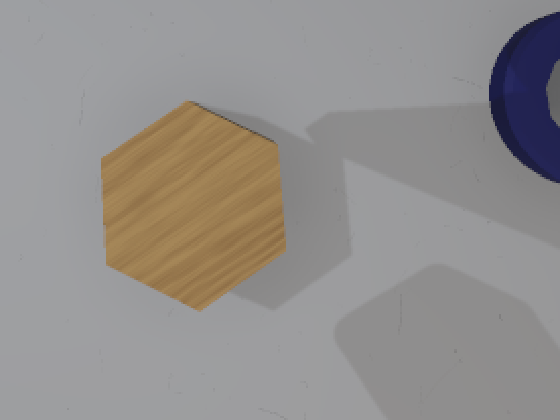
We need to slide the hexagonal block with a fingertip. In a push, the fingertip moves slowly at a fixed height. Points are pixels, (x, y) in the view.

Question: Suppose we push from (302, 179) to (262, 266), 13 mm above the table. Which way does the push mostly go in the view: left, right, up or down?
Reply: down

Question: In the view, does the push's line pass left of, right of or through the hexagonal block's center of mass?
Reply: Right of it

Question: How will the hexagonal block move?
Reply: It slides, and turns clockwise by about 20° (seen from above).
